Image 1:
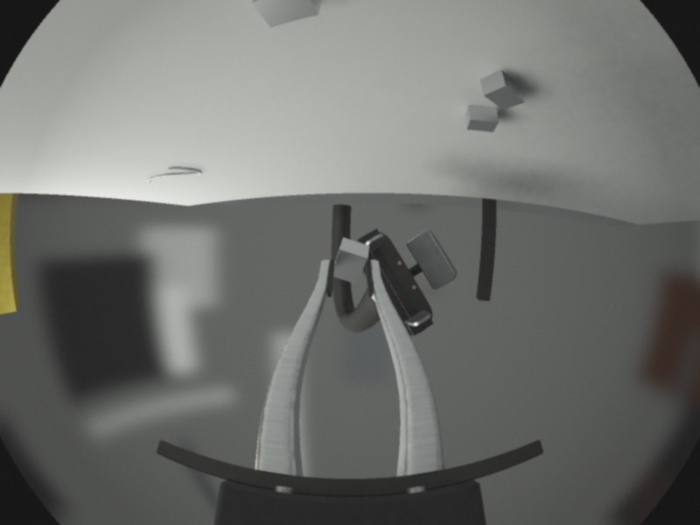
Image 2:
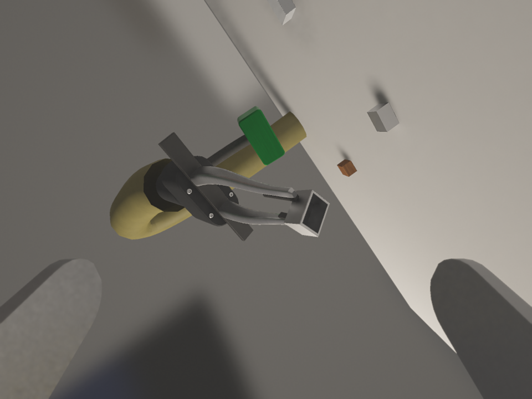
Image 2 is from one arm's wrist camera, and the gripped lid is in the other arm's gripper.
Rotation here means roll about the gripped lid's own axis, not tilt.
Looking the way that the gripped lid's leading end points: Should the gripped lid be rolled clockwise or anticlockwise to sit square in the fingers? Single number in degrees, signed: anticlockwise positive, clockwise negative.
+17

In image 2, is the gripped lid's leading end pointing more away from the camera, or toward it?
toward
